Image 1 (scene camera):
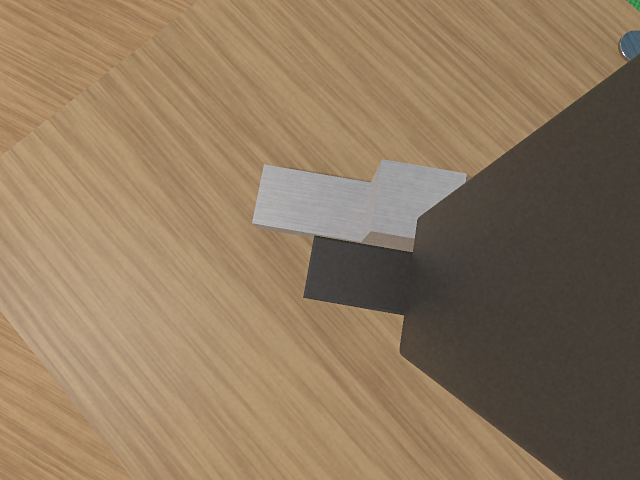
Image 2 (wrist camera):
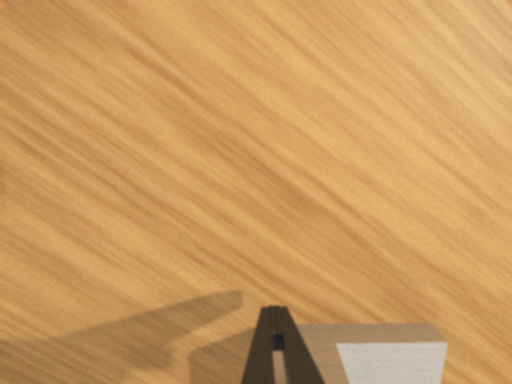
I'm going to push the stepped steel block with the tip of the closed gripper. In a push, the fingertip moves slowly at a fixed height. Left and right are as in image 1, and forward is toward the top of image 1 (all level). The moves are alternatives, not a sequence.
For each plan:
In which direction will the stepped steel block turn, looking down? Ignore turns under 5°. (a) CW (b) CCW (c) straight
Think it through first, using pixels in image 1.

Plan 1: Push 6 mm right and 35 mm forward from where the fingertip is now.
Center of mass: (373, 211)
Path: (422, 300) to (432, 227)
Looking along the push, its line passes 29 mm right of the center of mass.
Pushing on the right turns it counterclockwise.
Answer: b

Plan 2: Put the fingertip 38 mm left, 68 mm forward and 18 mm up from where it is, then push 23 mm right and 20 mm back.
Center of mass: (373, 211)
Path: (341, 147) to (394, 192)
Looking along the push, its line passes 7 mm left of the center of mass.
Pushing on the left turns it clockwise.
Answer: a
